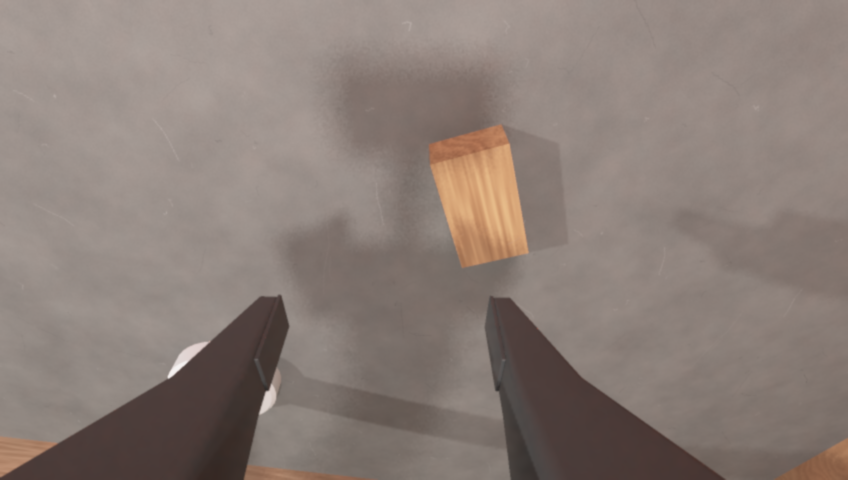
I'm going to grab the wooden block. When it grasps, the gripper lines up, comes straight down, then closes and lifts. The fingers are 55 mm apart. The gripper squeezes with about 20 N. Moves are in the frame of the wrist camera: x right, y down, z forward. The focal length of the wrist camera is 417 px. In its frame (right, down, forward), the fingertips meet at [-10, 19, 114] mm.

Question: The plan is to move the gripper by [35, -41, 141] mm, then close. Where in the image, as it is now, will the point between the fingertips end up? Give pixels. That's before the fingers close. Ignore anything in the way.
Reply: [463, 204]

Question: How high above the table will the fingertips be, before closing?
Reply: 12 mm

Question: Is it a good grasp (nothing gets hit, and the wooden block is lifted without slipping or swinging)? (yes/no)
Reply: no

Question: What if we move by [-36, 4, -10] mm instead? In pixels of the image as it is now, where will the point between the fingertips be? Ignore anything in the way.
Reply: [241, 333]

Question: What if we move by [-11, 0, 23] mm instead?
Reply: [358, 299]

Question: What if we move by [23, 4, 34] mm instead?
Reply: [459, 306]
